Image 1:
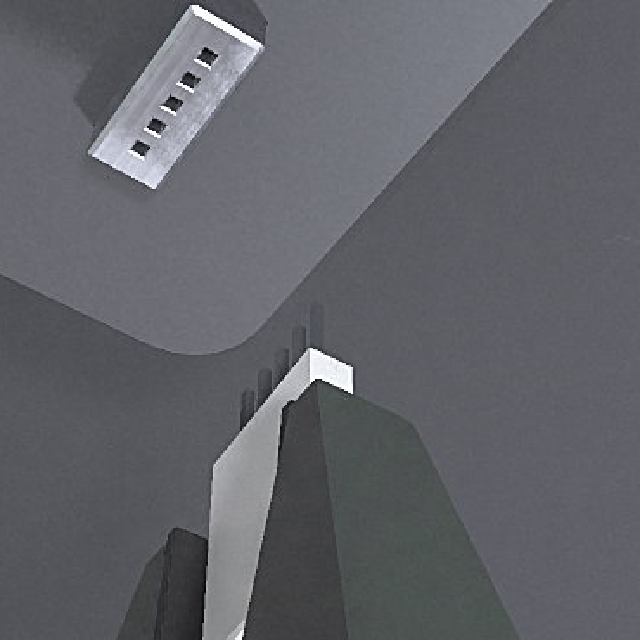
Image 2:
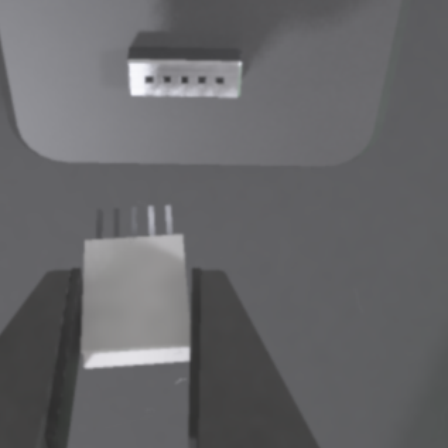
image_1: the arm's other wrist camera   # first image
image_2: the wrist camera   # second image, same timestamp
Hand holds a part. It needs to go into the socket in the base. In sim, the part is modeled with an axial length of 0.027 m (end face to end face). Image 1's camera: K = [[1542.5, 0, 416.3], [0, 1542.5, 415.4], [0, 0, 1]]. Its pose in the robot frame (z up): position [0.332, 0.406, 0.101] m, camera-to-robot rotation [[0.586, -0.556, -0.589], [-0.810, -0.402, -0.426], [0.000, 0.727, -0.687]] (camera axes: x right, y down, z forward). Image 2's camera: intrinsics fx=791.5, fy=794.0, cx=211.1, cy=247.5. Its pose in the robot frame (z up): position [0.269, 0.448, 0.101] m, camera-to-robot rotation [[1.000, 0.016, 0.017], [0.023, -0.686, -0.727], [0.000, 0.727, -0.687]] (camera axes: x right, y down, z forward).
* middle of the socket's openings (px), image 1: [173, 105]
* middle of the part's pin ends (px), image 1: [281, 351]
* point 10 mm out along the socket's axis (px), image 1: [157, 188]
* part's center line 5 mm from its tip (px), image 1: [281, 394]
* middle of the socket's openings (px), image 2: [184, 80]
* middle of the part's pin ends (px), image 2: [133, 209]
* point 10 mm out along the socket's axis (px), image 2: [182, 123]
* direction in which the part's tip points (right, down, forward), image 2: [-0.08, -0.73, 0.68]
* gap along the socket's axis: 11.3 mm
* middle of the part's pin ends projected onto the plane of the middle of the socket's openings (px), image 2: [138, 159]
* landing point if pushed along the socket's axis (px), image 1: [290, 254]

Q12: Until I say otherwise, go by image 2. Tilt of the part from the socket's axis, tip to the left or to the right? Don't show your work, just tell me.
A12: left

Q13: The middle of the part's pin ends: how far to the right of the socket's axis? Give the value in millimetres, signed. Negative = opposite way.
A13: -6.0

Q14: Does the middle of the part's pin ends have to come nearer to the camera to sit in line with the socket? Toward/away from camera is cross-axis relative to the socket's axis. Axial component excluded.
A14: yes

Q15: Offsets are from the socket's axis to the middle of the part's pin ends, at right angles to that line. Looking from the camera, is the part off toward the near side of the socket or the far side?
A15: Far side

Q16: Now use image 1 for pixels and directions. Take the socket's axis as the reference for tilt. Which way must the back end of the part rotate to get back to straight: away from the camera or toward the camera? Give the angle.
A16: Away from the camera, 4°

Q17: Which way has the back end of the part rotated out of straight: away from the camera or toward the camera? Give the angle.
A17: Toward the camera, 4°
